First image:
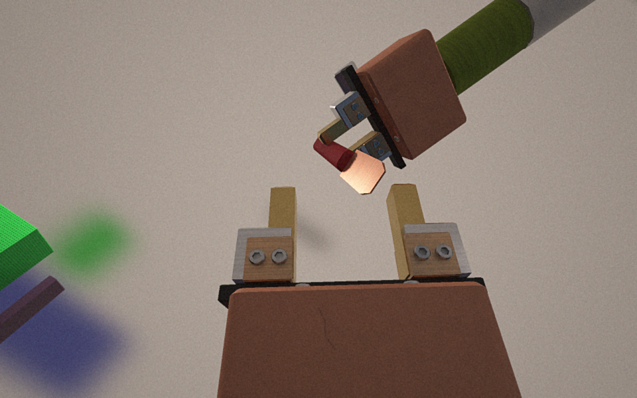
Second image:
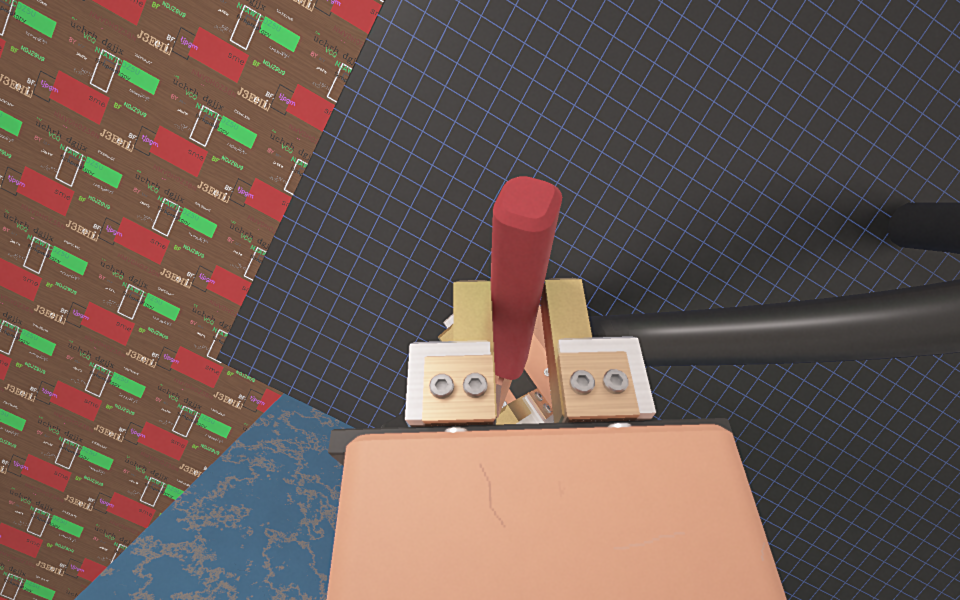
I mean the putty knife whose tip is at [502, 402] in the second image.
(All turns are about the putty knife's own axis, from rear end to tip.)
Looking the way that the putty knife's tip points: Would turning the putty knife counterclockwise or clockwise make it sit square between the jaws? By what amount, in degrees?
counterclockwise, 23°
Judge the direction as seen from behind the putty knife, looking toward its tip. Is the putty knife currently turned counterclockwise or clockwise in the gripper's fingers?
clockwise
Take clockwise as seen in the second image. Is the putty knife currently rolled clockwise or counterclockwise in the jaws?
clockwise
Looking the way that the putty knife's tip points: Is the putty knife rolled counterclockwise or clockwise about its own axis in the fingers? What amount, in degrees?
clockwise, 23°
